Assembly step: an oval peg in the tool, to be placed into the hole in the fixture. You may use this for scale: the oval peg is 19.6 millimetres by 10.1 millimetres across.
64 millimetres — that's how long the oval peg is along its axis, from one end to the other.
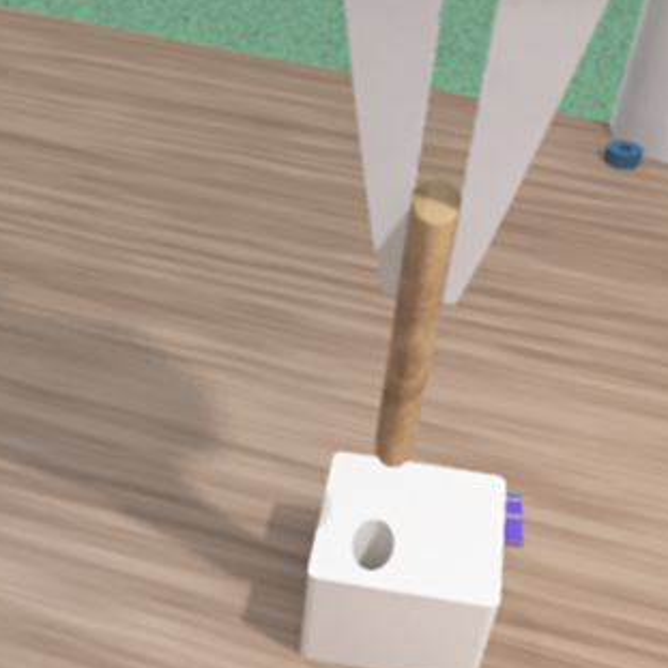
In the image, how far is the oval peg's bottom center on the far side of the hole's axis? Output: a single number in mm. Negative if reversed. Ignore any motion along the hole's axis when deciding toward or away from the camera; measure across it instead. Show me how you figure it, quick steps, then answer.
Bottom at (394, 445), hole at (373, 544)
Gap along the axis ≈ 34.7 mm
Pushed straight in, it lands at (377, 543)
Its miss has a component of 1.6 px farther from the camera
Scale that way ≈ 2.48 px/mm
Offset = 1.6 / 2.48 = 0.6 mm
Answer: 0.6
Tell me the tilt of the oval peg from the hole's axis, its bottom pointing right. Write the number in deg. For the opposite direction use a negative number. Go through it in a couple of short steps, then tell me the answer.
Bottom at (394, 445)
50 mm back along its center line: (425, 263)
If it were straight, that would be at (425, 263)
The difference has a component of 0.0 px right
At about 4.61 px/mm, that's 0.0 / 4.61 = 0.0 mm
Its top leans asin(0.0 / 50) = 0° that way
Answer: 0
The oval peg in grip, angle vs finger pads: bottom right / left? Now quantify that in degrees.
0°
